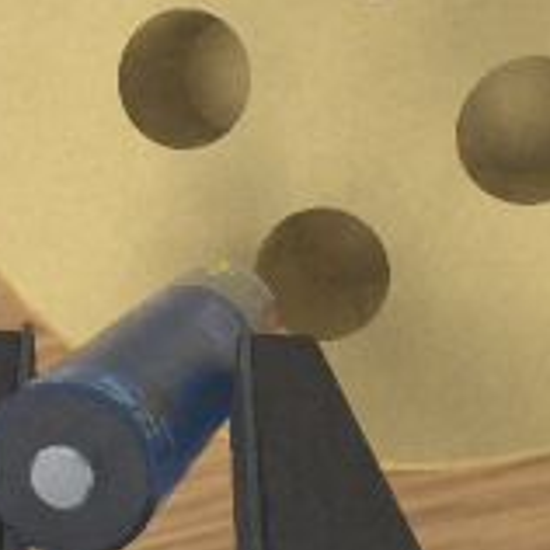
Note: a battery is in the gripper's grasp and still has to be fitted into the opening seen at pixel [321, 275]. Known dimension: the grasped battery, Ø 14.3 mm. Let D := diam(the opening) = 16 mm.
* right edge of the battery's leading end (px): (281, 328)
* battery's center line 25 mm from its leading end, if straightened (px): (164, 381)
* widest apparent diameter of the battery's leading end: 127 px
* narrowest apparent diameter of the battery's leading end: 120 px
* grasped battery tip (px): (218, 324)

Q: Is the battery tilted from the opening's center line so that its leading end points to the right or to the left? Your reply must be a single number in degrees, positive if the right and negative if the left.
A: 1

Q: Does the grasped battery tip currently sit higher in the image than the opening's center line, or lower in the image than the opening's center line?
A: lower

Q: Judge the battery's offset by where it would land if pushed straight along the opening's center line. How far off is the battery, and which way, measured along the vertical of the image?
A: 4 mm toward the bottom
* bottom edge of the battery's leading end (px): (217, 385)
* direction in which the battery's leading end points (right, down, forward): [0.29, -0.29, 0.91]
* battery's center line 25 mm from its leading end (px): (157, 384)
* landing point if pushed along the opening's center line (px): (238, 303)
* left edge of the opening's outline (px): (254, 272)

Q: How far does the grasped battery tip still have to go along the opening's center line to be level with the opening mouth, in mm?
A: Unclear when looking along the axis: roughly 3 to 18 mm. A side view would help.
